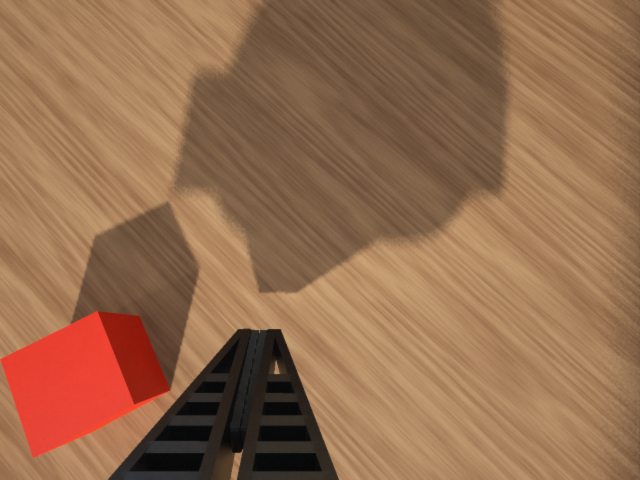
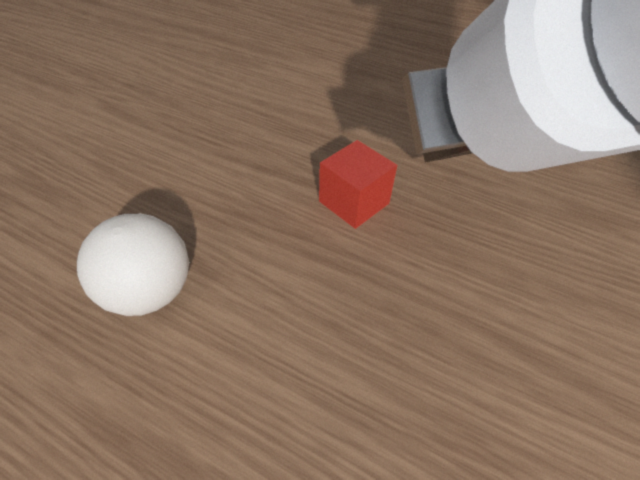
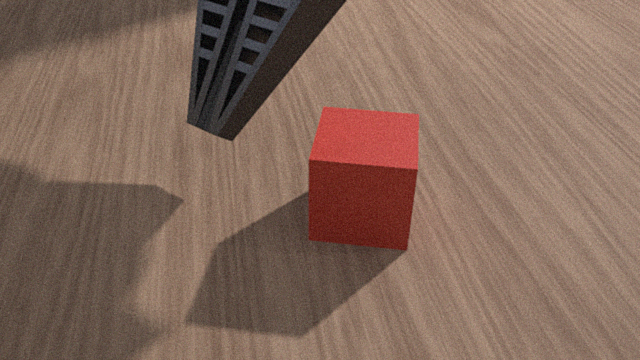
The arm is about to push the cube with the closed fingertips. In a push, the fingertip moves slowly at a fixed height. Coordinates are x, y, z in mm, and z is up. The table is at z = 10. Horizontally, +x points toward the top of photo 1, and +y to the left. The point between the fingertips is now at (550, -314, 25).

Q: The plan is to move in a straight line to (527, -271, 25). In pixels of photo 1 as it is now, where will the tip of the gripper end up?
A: (107, 422)

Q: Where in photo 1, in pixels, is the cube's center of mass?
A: (94, 376)

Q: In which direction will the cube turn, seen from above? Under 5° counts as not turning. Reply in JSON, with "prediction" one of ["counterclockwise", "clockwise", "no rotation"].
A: {"prediction": "clockwise"}

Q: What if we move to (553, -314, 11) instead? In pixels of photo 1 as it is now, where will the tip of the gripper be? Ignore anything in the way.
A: (266, 329)

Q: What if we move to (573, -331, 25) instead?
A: (316, 262)

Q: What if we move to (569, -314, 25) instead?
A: (262, 276)
